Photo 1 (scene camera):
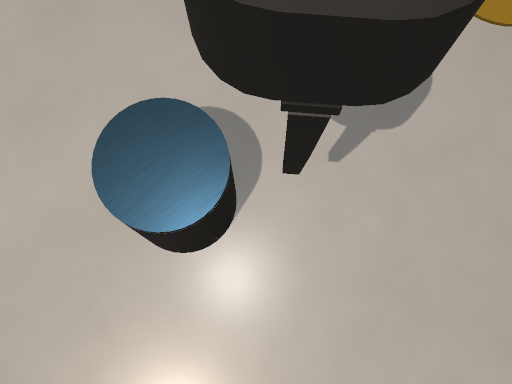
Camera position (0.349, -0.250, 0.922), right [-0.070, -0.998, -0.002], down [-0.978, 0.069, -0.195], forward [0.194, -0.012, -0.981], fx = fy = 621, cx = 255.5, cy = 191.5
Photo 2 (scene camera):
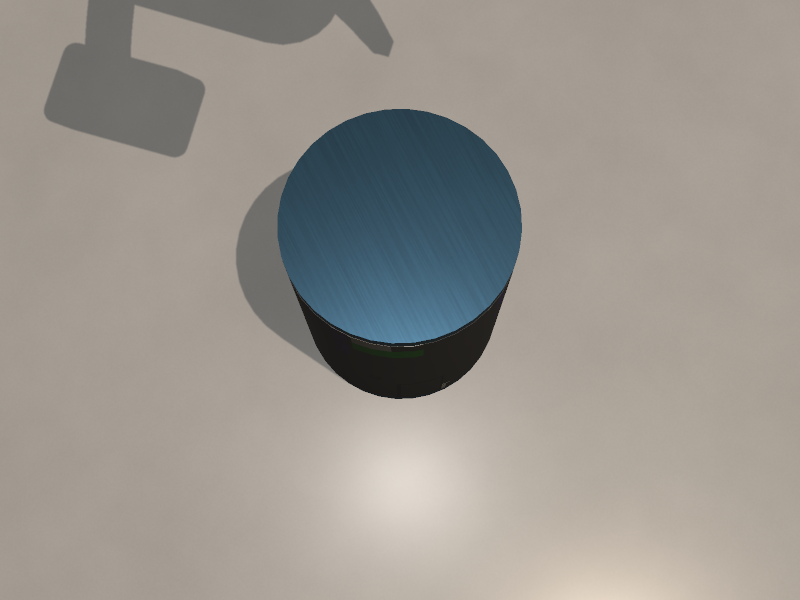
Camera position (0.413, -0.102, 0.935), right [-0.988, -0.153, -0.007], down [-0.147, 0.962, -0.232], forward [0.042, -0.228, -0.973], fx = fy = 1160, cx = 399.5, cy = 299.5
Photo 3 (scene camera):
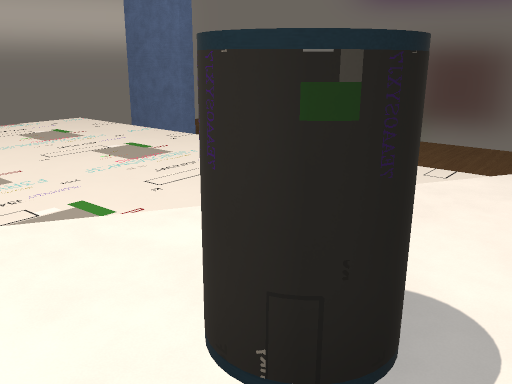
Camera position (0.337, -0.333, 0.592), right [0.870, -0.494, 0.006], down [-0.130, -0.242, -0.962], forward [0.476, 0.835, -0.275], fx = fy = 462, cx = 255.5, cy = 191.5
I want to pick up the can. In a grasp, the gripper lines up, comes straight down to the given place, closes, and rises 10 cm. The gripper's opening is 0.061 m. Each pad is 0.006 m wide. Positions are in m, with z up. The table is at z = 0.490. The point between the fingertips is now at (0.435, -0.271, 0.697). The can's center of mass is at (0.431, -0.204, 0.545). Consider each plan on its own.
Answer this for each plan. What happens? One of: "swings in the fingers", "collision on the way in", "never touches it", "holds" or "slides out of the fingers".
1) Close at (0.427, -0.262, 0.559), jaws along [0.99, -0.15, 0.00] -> never touches it
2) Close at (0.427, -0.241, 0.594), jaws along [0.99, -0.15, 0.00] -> slides out of the fingers
